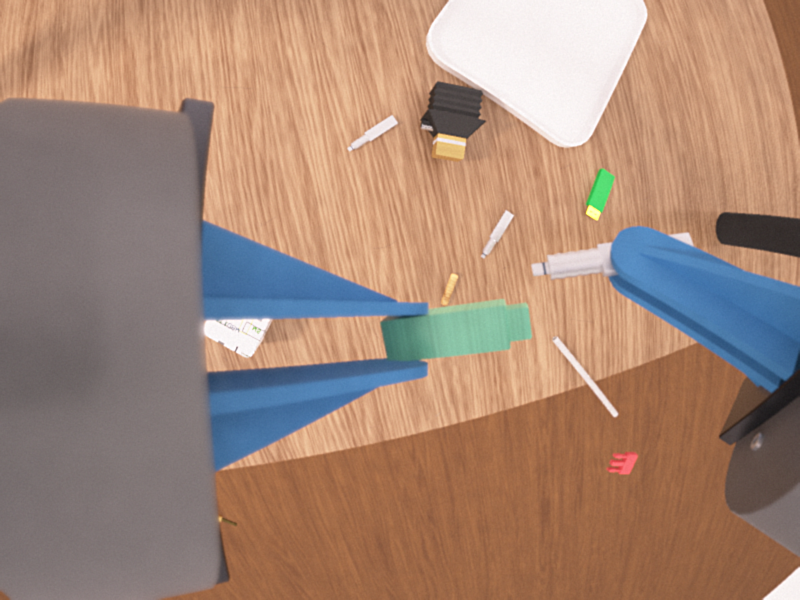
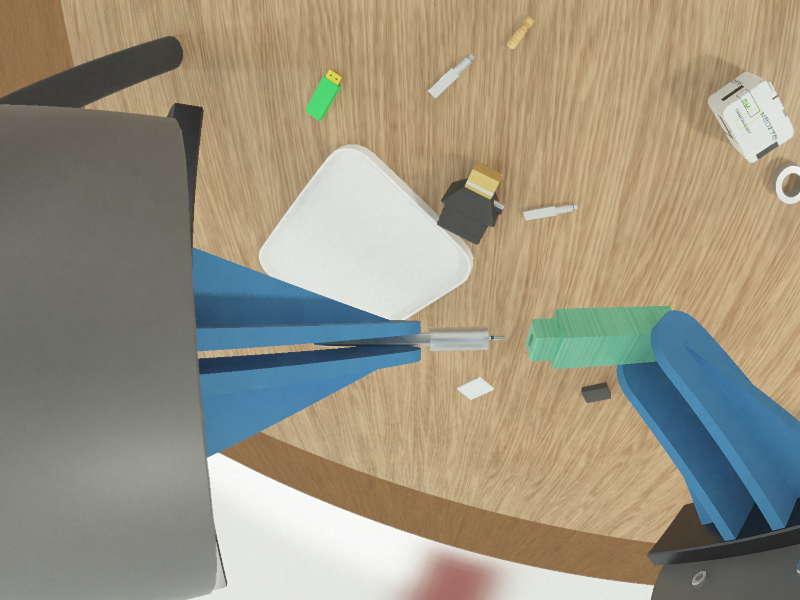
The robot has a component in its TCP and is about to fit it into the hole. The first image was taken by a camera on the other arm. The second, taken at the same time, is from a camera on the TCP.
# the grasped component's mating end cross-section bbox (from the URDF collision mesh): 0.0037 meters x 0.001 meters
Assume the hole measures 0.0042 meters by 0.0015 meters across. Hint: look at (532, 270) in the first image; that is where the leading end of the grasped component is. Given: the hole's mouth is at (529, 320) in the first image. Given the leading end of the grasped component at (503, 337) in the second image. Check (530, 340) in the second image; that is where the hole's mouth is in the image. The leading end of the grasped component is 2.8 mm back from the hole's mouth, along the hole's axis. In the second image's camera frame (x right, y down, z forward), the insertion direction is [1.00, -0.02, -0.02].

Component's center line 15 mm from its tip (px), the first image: (586, 262)
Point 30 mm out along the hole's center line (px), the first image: (643, 304)
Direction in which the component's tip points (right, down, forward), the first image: [-0.95, 0.14, 0.27]
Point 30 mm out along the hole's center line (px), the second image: (394, 343)
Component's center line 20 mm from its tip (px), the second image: (425, 339)
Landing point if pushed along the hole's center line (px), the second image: (514, 337)
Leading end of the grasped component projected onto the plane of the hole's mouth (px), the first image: (522, 271)
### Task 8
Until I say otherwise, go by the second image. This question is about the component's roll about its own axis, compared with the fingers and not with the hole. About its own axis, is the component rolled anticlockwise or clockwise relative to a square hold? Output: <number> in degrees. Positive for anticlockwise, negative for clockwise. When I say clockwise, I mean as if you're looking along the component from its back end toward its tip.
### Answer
7
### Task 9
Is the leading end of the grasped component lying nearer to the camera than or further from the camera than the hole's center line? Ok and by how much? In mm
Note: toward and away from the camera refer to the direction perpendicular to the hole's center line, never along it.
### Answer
15.0 mm further
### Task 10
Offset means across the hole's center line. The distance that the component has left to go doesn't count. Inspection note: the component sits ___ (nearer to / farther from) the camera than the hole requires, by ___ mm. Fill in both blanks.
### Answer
Farther from, 15.0 mm
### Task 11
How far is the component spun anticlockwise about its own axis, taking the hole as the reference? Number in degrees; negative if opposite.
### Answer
-37
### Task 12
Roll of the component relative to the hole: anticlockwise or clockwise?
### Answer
Clockwise
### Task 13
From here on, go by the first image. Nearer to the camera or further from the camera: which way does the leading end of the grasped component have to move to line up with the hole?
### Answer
Nearer
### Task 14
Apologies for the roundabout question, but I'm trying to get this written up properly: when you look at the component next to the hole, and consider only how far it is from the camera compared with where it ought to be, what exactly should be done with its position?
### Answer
Move it closer to the camera
